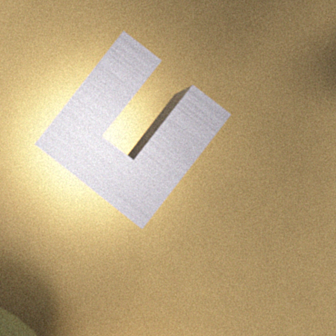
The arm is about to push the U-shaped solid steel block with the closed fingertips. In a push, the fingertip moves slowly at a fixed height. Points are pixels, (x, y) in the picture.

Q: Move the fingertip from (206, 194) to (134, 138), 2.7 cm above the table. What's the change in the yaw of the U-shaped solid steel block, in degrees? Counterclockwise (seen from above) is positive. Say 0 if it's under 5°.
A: 0

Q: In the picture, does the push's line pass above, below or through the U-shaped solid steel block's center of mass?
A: Through it

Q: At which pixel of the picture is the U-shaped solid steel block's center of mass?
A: (124, 134)
